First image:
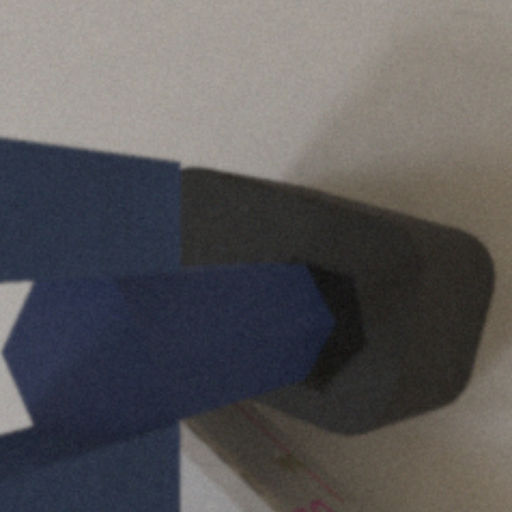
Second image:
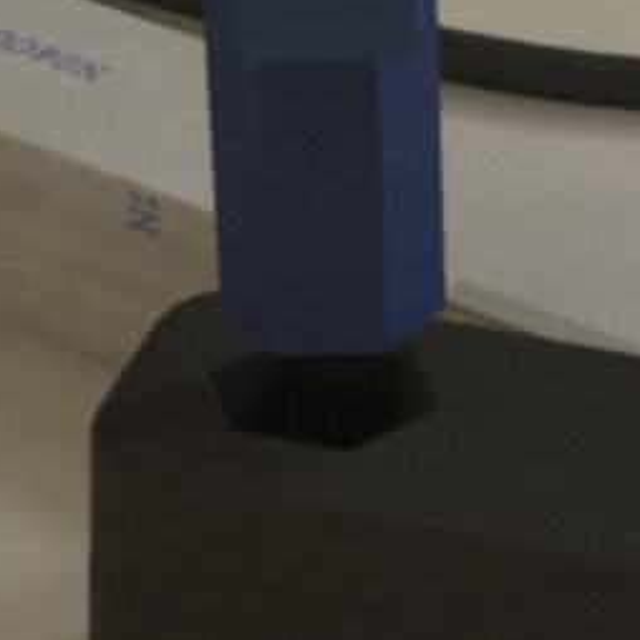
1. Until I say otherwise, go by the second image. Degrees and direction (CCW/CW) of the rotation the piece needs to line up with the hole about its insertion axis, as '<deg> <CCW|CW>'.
14.5 CW
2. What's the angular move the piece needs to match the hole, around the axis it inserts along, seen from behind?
14.5 degrees clockwise
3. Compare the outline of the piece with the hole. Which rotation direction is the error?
Counterclockwise
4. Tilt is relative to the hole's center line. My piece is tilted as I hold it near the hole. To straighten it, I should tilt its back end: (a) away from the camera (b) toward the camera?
b
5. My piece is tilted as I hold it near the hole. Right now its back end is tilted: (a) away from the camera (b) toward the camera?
a
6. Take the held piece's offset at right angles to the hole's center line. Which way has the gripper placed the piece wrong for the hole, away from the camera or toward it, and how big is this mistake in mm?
Toward the camera, 0.6 mm.
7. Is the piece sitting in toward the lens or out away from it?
in
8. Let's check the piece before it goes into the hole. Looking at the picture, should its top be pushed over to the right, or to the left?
Right
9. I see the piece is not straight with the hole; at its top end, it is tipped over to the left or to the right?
It is tipped to the left.
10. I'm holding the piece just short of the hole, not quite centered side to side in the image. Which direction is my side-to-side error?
Rightward.
